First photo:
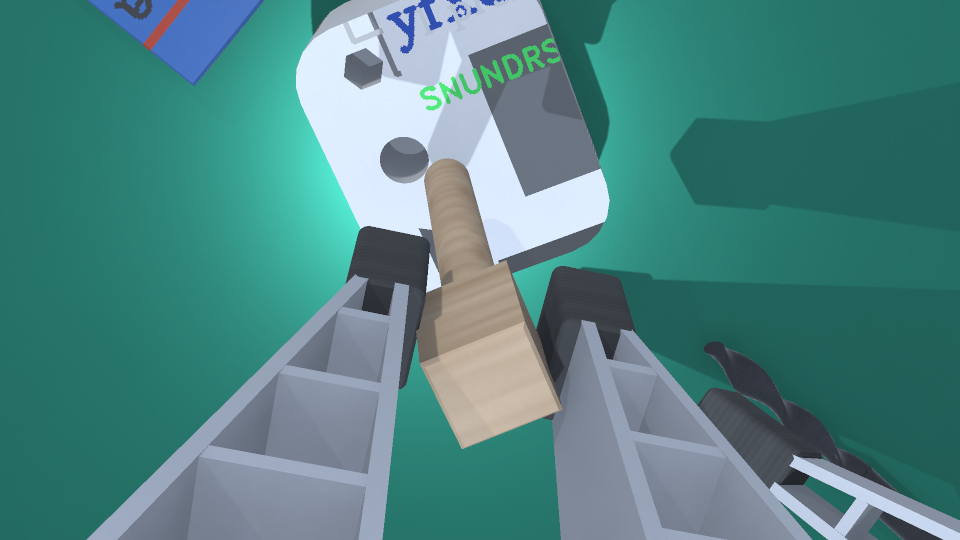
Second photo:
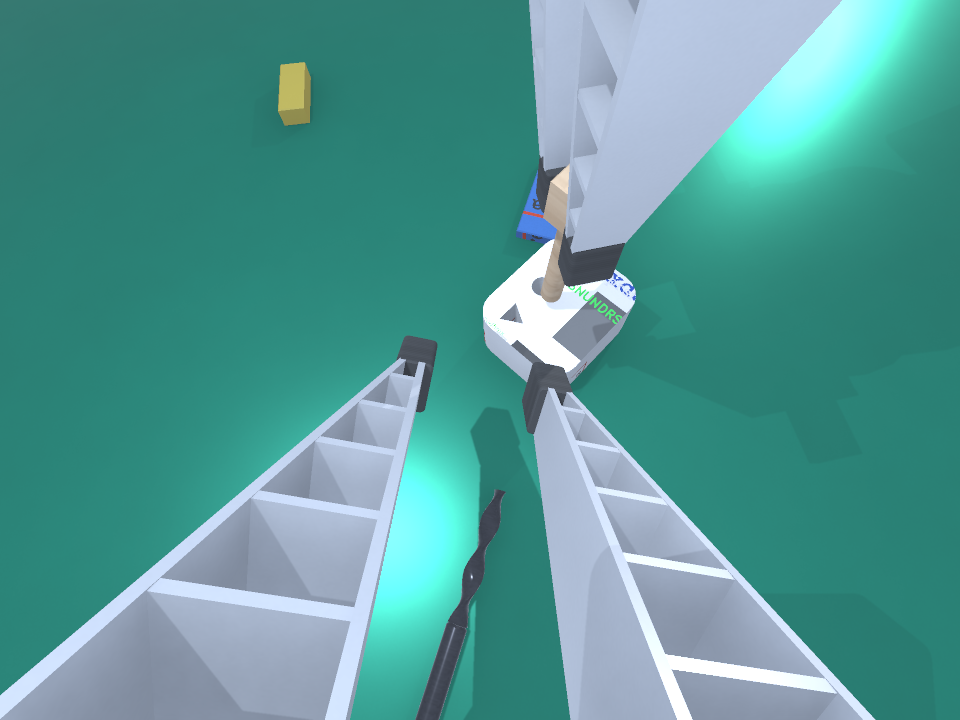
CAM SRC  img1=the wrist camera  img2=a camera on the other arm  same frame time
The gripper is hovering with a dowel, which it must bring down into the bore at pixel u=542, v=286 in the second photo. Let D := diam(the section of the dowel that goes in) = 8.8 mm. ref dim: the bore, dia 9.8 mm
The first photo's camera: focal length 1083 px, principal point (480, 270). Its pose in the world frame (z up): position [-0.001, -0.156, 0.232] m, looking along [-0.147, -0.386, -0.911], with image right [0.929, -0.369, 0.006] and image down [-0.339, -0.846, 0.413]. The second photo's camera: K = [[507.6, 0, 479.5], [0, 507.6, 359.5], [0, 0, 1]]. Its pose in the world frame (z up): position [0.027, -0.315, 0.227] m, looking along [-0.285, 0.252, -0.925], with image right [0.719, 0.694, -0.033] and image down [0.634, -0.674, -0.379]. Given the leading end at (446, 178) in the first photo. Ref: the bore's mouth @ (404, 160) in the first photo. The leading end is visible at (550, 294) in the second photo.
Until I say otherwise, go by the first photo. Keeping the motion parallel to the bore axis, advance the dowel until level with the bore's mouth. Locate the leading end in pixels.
(447, 165)
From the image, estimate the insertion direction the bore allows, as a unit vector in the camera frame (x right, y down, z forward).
[-0.01, -0.41, 0.91]
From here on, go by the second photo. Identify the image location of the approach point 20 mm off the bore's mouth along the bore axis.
(546, 261)
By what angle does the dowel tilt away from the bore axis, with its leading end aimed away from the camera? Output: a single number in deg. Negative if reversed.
5
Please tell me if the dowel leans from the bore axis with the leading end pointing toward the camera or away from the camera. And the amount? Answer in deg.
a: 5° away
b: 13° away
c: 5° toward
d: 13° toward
a
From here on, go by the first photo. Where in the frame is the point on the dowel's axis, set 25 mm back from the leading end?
(457, 228)
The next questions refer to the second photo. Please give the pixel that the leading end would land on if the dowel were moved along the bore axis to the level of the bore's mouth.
(548, 302)
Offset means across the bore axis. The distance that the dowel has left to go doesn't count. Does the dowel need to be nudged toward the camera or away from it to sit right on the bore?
Away from it
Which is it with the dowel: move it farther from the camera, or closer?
Move it farther from the camera, 8 mm.
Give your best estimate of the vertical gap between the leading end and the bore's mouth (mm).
8 mm
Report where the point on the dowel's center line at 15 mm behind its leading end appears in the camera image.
(555, 278)
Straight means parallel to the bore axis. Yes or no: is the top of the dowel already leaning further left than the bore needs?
no
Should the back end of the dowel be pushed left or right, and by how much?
Left, 3°
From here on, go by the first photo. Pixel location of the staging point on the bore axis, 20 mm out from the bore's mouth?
(398, 195)
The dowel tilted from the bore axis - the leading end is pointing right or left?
left
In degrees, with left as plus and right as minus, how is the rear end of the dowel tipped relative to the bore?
-6°
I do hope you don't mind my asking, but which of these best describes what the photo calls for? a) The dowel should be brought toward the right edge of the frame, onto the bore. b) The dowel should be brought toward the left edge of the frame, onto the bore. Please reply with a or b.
b
